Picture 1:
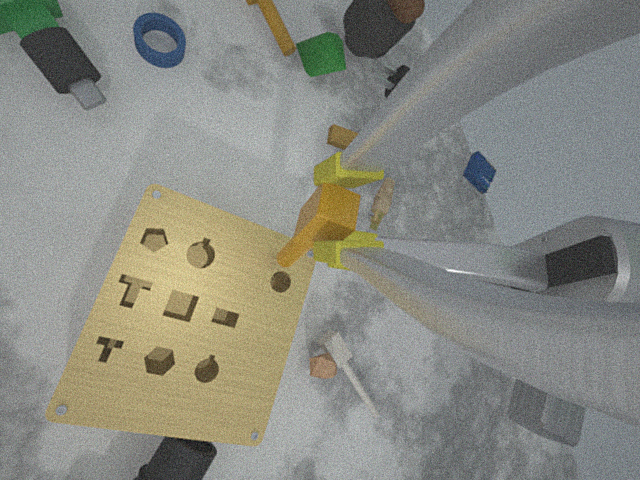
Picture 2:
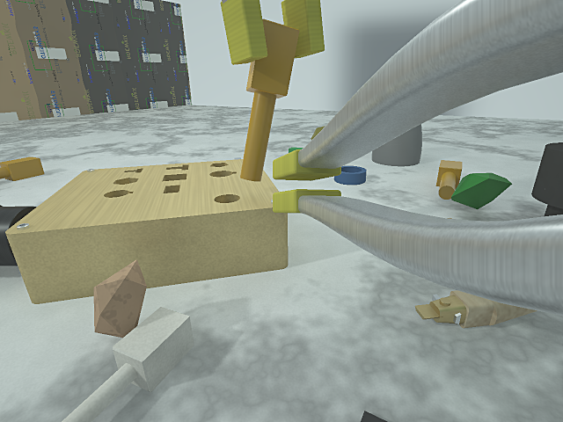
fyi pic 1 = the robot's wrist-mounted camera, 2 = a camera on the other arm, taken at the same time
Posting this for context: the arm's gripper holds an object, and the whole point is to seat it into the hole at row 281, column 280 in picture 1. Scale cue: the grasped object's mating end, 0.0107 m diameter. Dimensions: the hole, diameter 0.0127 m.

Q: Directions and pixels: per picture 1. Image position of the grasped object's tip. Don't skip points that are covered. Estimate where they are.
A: [285, 258]
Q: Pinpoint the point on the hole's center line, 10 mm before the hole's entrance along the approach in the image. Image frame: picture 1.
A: [286, 282]
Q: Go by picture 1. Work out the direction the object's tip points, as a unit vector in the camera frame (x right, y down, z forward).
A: [-0.40, 0.35, 0.85]
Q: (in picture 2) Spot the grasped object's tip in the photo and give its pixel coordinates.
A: [250, 179]
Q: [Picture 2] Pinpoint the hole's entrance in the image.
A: [227, 198]
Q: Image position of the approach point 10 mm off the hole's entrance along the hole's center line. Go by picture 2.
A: [225, 178]
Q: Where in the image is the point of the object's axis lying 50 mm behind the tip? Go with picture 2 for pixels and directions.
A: [268, 74]
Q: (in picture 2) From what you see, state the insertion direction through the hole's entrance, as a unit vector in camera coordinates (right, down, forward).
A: [0.02, 0.93, 0.38]
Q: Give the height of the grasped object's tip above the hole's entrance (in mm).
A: 7.6 mm
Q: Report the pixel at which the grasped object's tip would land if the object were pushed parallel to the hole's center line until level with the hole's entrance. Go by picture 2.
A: [251, 193]
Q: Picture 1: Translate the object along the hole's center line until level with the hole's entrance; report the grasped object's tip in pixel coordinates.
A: [281, 259]
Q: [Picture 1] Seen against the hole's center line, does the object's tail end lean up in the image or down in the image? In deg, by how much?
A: Up, 15.4°
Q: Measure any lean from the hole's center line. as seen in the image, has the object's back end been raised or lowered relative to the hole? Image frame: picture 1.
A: it's been raised.
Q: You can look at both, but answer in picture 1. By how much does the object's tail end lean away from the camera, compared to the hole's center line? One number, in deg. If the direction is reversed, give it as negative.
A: -1.4
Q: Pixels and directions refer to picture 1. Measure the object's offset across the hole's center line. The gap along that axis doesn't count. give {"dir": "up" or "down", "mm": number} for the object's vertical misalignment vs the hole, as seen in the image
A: {"dir": "up", "mm": 13.3}
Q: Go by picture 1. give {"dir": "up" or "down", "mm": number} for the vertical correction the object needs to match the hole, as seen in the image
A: {"dir": "down", "mm": 13.3}
